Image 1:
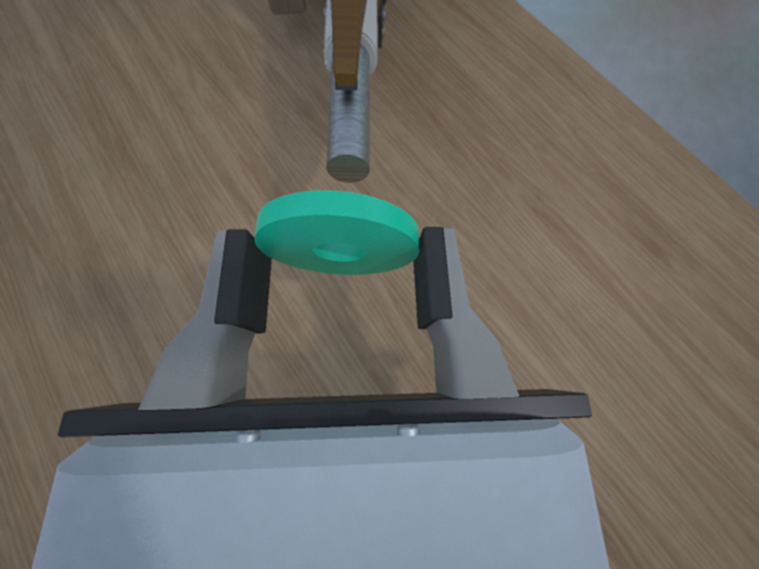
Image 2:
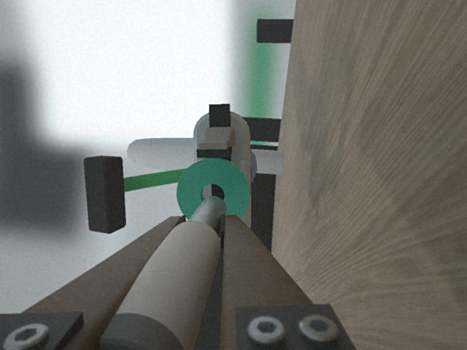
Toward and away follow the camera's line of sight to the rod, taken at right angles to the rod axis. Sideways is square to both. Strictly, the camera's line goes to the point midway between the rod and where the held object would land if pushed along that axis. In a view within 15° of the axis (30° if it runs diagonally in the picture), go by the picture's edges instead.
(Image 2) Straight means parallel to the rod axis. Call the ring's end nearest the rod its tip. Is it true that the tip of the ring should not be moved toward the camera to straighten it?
No
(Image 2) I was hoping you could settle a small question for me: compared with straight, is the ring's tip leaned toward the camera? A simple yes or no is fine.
No
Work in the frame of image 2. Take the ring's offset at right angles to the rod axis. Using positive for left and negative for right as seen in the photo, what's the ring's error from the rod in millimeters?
+5 mm
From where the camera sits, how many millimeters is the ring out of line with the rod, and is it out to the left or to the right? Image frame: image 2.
5 mm, to the left
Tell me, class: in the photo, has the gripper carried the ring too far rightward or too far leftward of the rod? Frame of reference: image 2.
It has carried it too far leftward.
